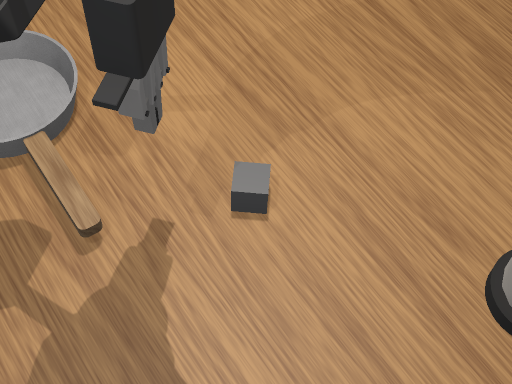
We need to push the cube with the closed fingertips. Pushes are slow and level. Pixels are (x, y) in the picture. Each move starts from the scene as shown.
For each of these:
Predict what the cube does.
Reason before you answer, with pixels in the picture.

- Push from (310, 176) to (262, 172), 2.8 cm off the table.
Center of mass: (250, 187)
Looking along the push, its line passes 1.1 cm right of the center of mass.
Pushing on the right turns it counterclockwise.
Answer: It slides, and turns counterclockwise by about 10° (seen from above).

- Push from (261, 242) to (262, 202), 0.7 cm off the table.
Center of mass: (250, 187)
Looking along the push, its line passes 1.2 cm right of the center of mass.
Pushing on the right turns it counterclockwise.
Answer: It slides, and turns counterclockwise by about 45° (seen from above).

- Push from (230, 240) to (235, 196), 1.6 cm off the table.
Center of mass: (250, 187)
Looking along the push, its line passes 1.3 cm left of the center of mass.
Pushing on the left turns it clockwise.
Answer: It slides, and turns clockwise by about 25° (seen from above).

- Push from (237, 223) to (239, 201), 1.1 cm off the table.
Center of mass: (250, 187)
Looking along the push, its line passes 0.9 cm left of the center of mass.
Pushing on the left turns it clockwise.
Answer: It slides, and turns clockwise by about 15° (seen from above).

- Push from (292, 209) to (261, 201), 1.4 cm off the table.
Center of mass: (250, 187)
Looking along the push, its line passes 1.0 cm left of the center of mass.
Pushing on the left turns it clockwise.
Answer: It slides, and turns clockwise by about 15° (seen from above).
